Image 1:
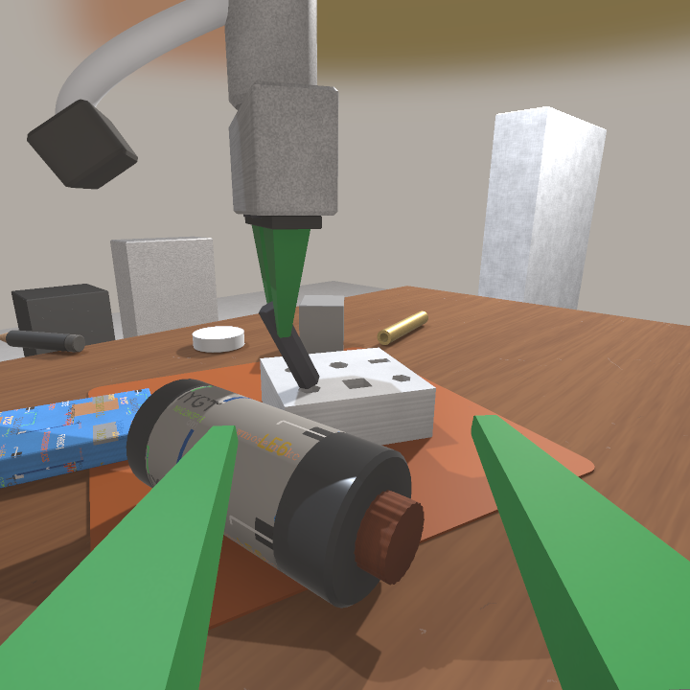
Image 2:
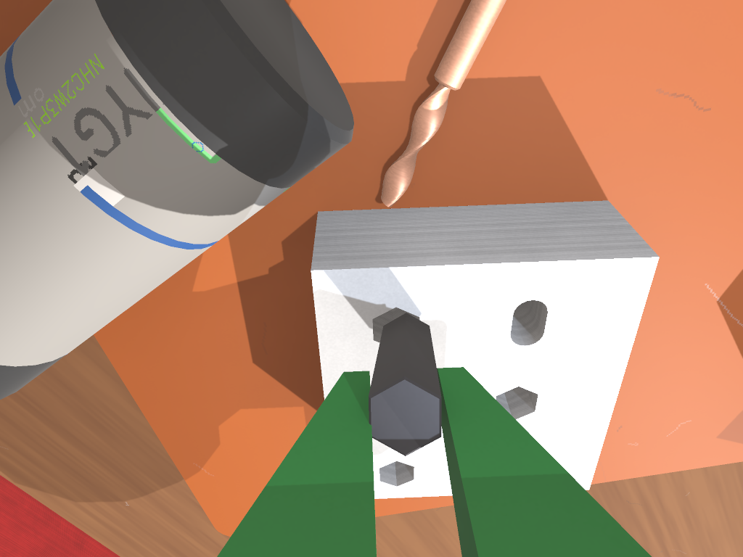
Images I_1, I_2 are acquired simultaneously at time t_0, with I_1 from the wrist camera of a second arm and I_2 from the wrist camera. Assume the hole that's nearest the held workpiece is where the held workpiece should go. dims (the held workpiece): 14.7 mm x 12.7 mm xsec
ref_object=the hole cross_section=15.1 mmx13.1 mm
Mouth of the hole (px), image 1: (309, 388)
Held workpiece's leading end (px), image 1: (309, 382)
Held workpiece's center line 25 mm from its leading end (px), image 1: (293, 351)
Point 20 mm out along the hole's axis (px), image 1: (309, 358)
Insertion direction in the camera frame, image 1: [0.00, 0.96, 0.29]
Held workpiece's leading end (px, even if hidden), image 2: (406, 338)
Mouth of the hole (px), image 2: (396, 328)
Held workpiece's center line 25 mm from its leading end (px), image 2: (406, 364)
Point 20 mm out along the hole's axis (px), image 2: (401, 378)
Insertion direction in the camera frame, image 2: [-0.03, -0.55, 0.84]
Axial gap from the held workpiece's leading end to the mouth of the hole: 3.1 mm
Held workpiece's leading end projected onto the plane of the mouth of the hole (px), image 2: (405, 331)
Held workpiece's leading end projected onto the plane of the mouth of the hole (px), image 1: (309, 387)
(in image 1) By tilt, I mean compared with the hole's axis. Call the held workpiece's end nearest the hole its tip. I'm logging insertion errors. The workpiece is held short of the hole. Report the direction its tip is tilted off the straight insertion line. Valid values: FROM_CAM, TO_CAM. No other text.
FROM_CAM
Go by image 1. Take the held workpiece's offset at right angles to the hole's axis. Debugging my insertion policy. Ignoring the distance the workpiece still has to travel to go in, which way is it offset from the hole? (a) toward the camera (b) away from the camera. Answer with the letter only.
b
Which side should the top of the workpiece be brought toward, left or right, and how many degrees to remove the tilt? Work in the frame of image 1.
Right, 23°
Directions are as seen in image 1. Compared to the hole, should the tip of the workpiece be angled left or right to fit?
Left.
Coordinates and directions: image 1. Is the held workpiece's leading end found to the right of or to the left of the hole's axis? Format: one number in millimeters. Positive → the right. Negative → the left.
0.3
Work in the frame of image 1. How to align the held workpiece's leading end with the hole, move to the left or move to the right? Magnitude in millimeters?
0.3 mm left
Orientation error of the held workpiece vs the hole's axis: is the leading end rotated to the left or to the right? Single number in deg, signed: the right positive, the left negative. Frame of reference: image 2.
2
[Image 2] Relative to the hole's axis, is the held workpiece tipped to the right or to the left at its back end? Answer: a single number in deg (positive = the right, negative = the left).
-2
